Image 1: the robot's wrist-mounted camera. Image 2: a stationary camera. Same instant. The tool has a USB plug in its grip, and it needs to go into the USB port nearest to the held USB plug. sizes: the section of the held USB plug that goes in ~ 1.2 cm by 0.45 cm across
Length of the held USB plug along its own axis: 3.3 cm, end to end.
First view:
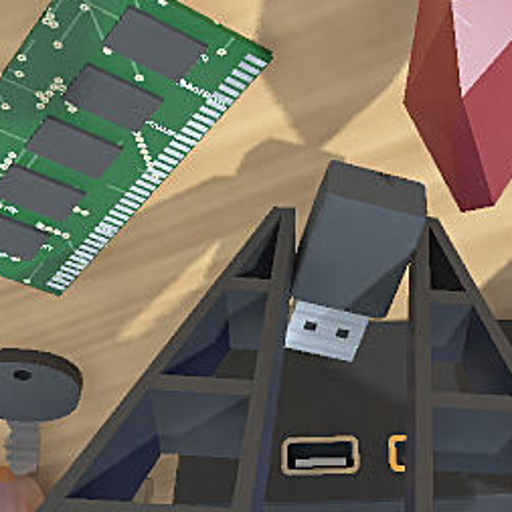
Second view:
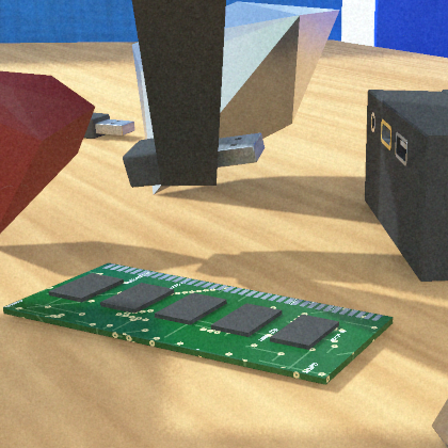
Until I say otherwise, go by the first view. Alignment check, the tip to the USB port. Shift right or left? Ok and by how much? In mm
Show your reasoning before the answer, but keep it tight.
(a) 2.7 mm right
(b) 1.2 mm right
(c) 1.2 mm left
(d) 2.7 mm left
Tip at [317, 344], USB port at [320, 455]
Gap along the axis ≈ 38.1 mm
Pushed straight in, it lands at [314, 457]
Its miss has a component of 6.1 px left
Scale that way ≈ 5.26 px/mm
Offset = 6.1 / 5.26 = 1.2 mm
Answer: b
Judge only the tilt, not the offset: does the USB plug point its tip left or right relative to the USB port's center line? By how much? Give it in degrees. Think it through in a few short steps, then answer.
Tip at [317, 344]
30 mm back along its center line: [372, 202]
If it were straight, that would be at [320, 225]
The difference has a component of 51.5 px right
At about 6.84 px/mm, that's 51.5 / 6.84 = 7.5 mm
Its tail end leans asin(7.5 / 30) = 14° that way, so its tip points left
Answer: 14° left
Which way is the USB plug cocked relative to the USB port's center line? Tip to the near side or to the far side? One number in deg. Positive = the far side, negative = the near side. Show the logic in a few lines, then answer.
Tip at [317, 344]
30 mm back along its center line: [372, 202]
If it were straight, that would be at [320, 225]
The difference has a component of 31.1 px to the far side
At about 5.36 px/mm, that's 31.1 / 5.36 = 5.8 mm
Its tail end leans asin(5.8 / 30) = 11° that way, so its tip points to the near side
Answer: -11
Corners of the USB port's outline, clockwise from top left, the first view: [287, 443], [353, 441], [353, 467], [286, 469]
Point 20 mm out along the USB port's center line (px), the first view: [322, 400]
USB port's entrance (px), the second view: [401, 148]
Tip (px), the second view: [259, 147]
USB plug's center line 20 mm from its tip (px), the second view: [184, 157]
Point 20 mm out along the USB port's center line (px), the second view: [328, 148]
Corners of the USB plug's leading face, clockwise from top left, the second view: [261, 132], [265, 148], [257, 162], [253, 146]
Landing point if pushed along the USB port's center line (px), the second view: [402, 147]
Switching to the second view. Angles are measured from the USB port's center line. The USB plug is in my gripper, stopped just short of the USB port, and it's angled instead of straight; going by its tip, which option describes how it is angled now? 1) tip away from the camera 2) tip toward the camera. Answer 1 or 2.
2
